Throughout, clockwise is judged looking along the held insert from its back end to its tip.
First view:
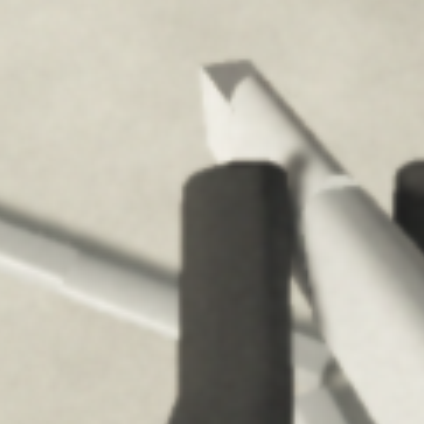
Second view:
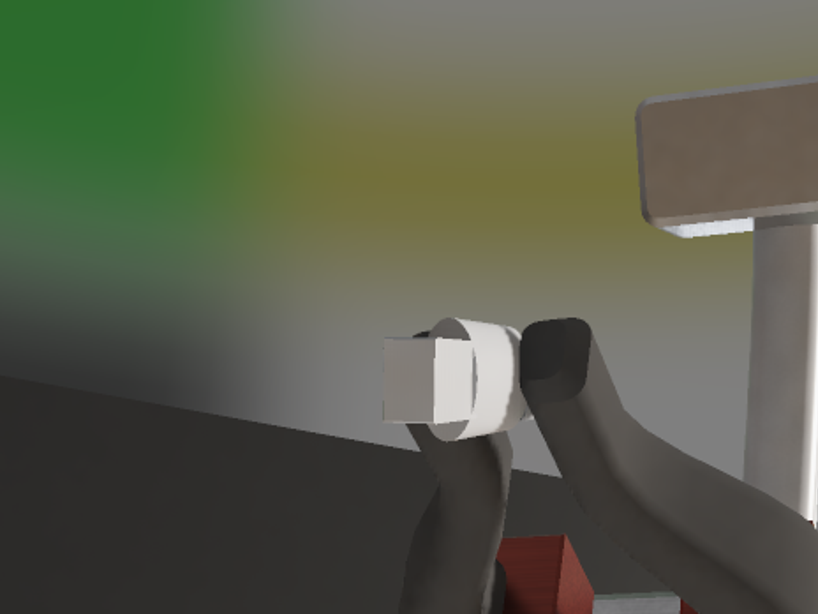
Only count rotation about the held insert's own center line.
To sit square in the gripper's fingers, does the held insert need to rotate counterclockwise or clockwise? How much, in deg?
clockwise, 6°
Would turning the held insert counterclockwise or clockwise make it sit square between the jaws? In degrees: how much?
clockwise, 6°
